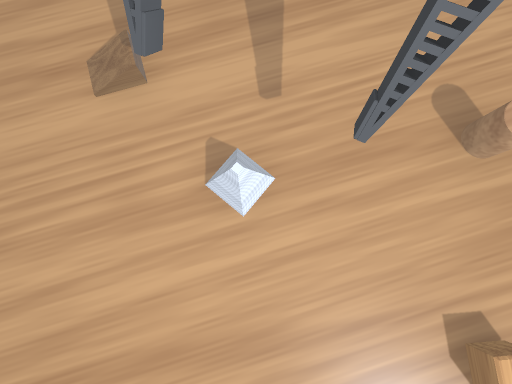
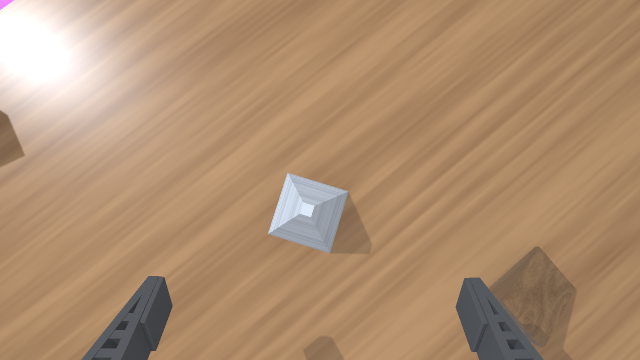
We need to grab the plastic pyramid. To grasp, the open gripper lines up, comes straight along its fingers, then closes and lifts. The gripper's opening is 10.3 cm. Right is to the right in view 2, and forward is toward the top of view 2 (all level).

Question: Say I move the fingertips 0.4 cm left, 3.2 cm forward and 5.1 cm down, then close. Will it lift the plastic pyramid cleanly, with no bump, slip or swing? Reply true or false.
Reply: true
